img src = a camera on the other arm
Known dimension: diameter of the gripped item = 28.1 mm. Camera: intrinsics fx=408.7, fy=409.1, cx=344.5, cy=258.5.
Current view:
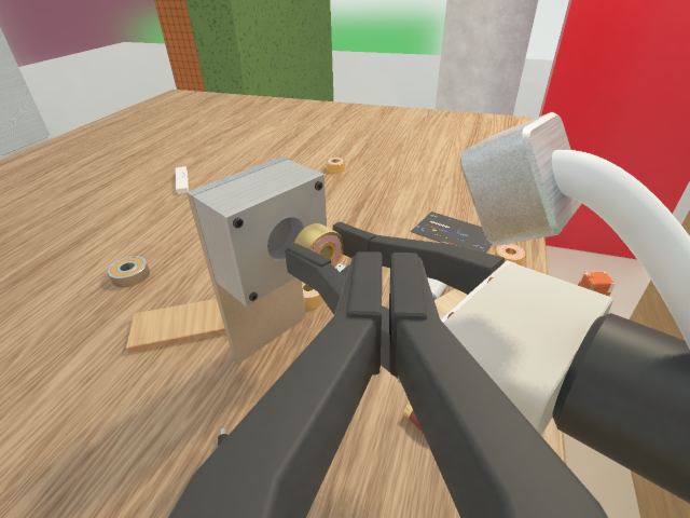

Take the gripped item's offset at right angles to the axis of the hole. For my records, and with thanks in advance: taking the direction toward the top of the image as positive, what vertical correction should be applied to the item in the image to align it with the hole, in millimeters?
-5 mm

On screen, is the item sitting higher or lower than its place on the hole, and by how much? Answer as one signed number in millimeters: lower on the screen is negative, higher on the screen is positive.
+5 mm

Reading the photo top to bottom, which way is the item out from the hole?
Toward the top

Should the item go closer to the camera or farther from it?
Closer

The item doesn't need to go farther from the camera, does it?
No, it doesn't.

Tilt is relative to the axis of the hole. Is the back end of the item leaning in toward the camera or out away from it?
toward

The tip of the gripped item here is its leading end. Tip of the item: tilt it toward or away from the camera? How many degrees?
Toward, 5°
